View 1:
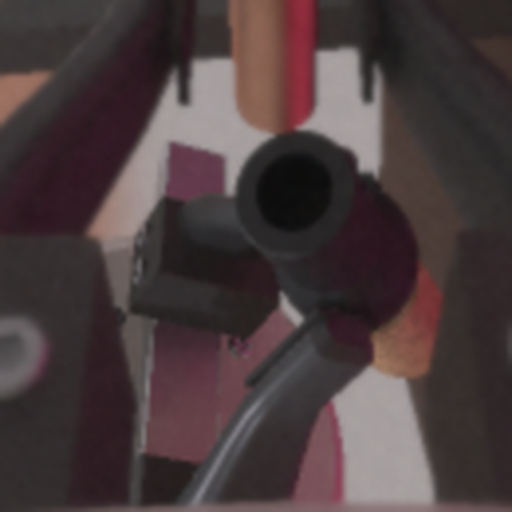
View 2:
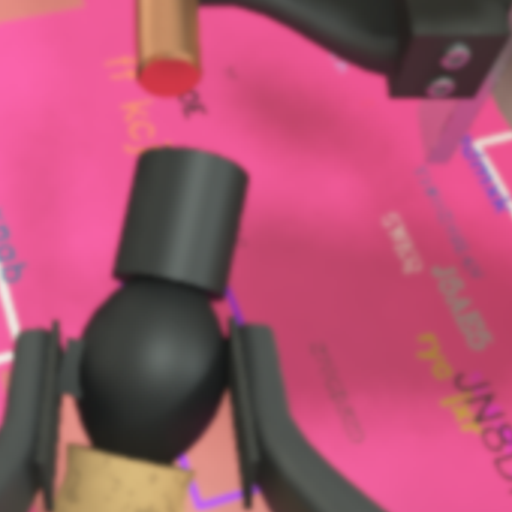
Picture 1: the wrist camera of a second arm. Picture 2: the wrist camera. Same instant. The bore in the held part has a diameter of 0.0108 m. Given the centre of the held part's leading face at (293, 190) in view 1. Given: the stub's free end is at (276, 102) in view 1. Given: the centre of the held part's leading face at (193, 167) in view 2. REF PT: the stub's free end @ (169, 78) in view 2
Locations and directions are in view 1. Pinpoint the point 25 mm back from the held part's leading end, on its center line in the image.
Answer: (337, 244)
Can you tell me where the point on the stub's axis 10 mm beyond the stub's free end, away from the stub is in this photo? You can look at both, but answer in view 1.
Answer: (276, 149)
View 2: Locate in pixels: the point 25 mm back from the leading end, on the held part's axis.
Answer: (158, 331)
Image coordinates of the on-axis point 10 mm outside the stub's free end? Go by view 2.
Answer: (171, 132)
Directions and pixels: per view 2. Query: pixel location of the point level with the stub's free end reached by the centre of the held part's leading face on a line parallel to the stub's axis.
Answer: (189, 87)
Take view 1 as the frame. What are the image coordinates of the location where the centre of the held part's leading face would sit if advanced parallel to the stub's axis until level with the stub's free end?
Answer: (294, 123)
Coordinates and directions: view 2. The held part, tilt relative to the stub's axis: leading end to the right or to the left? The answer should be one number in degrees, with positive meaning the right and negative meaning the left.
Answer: +14.4
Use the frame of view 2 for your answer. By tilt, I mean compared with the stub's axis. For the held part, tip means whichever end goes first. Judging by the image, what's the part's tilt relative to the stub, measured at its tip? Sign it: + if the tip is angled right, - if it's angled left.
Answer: 14.4°
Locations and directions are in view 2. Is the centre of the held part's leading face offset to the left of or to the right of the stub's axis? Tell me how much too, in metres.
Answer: right, 0.0030 m
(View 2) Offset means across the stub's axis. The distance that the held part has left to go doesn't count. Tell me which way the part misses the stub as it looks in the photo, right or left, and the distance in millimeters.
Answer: Right, 3.0 millimeters
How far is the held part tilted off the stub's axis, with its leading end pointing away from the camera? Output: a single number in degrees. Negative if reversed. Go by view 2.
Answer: -15.4
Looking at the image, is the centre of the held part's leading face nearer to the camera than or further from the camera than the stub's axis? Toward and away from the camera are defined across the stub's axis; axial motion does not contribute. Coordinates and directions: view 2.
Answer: further
